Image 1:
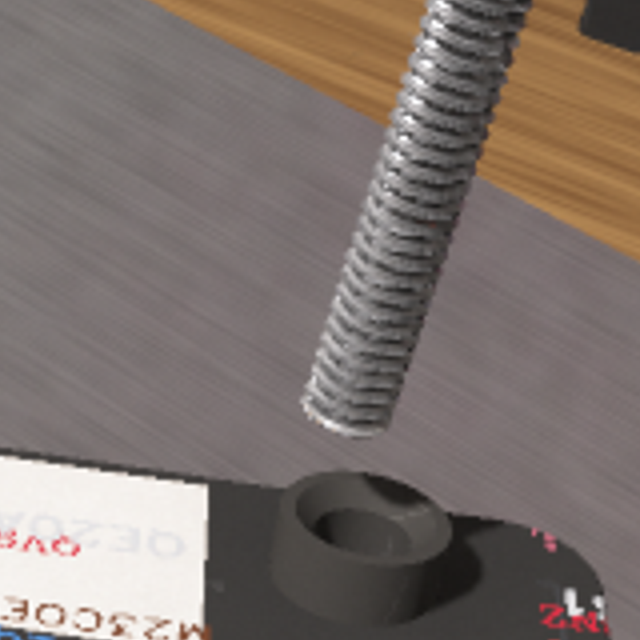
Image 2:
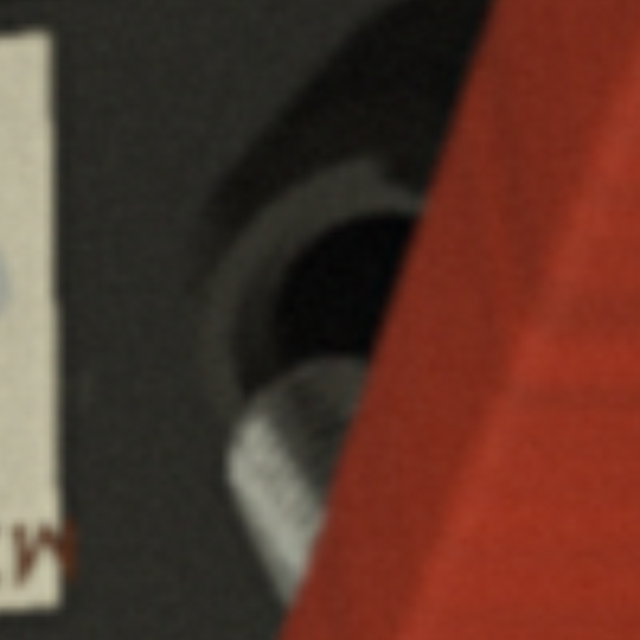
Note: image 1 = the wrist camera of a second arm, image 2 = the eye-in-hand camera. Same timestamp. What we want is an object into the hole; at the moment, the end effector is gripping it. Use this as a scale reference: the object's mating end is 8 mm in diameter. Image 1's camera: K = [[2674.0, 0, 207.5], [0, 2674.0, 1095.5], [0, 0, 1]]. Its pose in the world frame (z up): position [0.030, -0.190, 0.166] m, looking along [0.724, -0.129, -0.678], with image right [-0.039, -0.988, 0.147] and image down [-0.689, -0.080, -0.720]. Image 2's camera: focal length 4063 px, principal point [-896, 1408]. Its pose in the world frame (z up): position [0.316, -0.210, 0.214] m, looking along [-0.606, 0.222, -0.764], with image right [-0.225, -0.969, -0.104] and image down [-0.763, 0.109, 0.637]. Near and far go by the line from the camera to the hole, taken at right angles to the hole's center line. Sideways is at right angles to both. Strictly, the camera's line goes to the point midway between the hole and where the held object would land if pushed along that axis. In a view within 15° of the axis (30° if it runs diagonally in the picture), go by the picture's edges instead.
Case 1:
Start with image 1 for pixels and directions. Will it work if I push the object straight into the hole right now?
Not yet. Tilt the object's rear end 6 deg left, pivoting on its tip. Move the object 3.6 mm right and 0.8 mm away from the camera. Then push it straight in.
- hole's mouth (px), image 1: [366, 517]
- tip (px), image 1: [345, 414]
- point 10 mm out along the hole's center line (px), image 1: [388, 415]
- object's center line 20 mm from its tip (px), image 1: [416, 195]
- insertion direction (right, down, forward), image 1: [-0.15, 0.72, 0.68]
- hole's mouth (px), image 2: [382, 325]
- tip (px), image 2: [321, 445]
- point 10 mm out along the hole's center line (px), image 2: [415, 431]
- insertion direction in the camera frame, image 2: [0.10, -0.64, 0.76]
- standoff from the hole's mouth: 9.7 mm
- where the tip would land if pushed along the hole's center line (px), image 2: [293, 343]
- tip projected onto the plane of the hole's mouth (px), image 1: [325, 513]
